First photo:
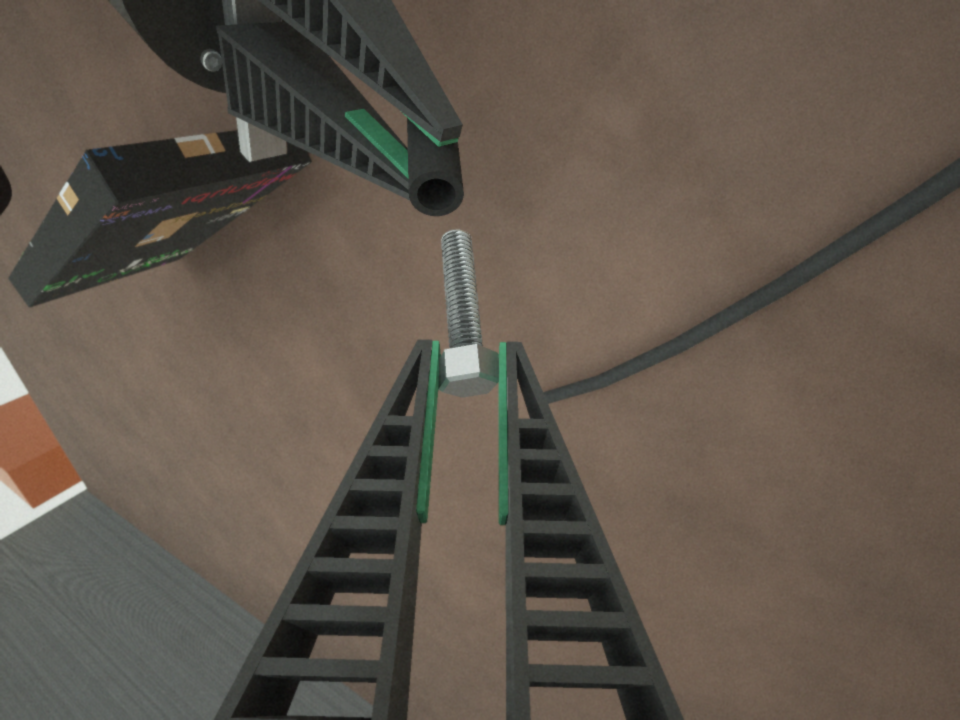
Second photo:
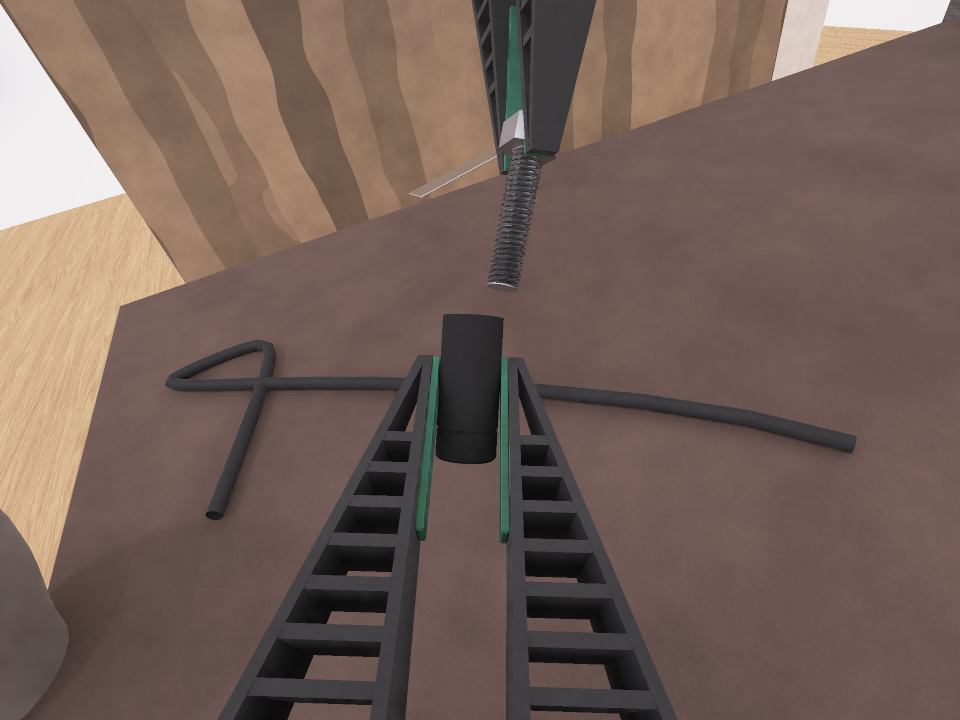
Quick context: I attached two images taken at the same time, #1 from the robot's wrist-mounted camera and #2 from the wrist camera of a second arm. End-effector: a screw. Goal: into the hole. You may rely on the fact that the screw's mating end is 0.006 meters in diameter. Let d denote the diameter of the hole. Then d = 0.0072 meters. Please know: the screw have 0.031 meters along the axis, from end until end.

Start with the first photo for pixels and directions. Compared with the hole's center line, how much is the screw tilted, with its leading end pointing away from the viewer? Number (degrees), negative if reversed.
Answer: -8

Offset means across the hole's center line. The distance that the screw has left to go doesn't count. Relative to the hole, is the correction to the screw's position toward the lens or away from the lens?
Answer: Toward the lens

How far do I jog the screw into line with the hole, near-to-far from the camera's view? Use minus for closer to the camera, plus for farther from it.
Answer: -6 mm

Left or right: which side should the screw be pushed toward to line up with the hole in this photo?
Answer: left
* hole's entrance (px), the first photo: x=436, y=194
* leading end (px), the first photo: x=456, y=238
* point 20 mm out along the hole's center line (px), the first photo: x=441, y=274
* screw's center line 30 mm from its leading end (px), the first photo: x=469, y=383
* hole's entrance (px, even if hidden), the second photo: x=473, y=317
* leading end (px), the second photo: x=502, y=288
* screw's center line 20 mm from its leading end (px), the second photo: x=522, y=181
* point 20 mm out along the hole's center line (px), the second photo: x=479, y=199
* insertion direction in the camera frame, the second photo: [-0.06, 1.00, 0.00]
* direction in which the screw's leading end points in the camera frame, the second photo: [-0.19, 0.98, -0.04]
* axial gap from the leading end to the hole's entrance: 6 mm
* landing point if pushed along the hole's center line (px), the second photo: x=500, y=321
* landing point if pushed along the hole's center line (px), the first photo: x=454, y=218

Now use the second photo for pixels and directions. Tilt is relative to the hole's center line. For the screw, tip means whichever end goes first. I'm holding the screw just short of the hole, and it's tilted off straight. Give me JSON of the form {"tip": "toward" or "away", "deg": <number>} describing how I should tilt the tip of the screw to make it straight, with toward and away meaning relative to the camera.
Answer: {"tip": "away", "deg": 2}

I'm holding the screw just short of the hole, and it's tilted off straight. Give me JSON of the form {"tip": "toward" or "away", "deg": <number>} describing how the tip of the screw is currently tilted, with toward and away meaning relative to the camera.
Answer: {"tip": "toward", "deg": 2}
